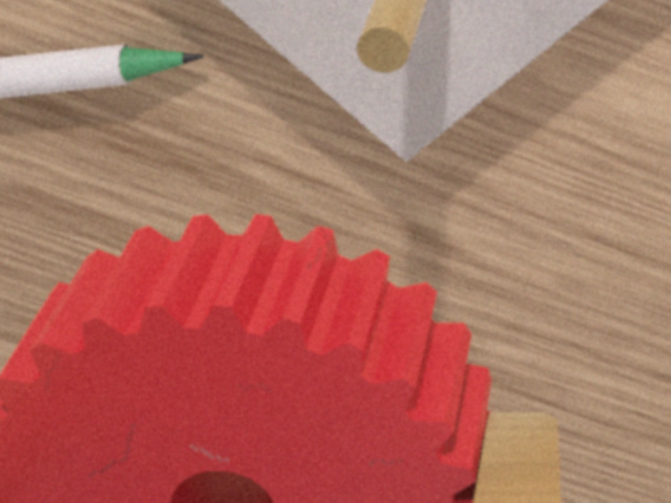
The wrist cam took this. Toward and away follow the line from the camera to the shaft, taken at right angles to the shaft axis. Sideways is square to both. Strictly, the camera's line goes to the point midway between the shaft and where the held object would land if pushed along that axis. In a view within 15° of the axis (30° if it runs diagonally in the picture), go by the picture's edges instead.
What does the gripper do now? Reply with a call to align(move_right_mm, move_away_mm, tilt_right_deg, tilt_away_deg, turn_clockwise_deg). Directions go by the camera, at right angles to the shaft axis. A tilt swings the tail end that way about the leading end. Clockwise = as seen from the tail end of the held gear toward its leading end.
align(-0.6, 0.4, 1, 0, 0)
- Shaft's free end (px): [382, 50]
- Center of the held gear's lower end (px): [261, 407]
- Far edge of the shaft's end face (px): [375, 71]

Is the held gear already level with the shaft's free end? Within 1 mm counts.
No
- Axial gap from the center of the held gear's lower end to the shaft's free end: 61 mm
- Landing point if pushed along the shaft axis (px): [387, 49]
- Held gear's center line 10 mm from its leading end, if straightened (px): [228, 502]
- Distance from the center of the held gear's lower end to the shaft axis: 1 mm
